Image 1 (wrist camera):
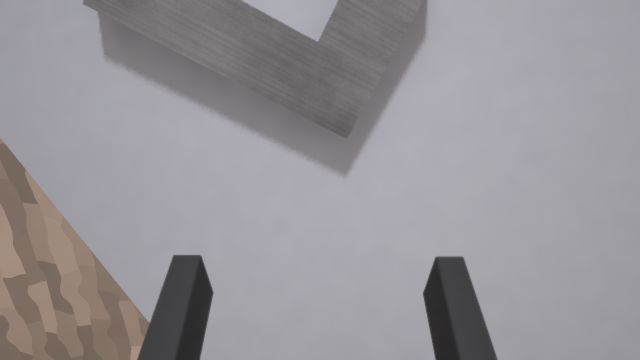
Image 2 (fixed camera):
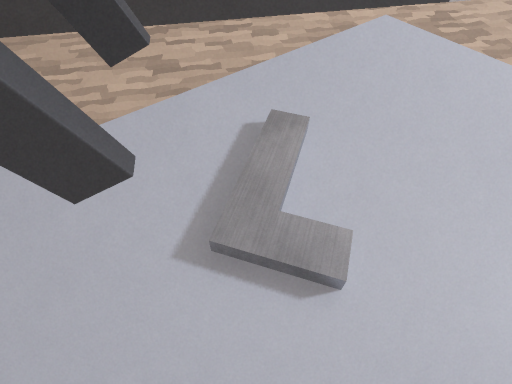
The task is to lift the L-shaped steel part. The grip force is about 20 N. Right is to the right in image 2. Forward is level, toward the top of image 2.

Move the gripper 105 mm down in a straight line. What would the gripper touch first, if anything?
The table
